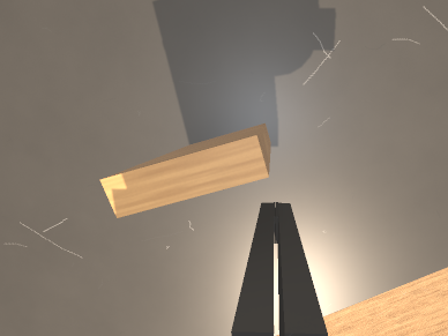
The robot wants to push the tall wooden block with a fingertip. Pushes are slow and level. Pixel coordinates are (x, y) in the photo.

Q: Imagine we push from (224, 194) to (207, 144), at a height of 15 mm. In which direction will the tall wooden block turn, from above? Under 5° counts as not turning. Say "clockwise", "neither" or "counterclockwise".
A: clockwise
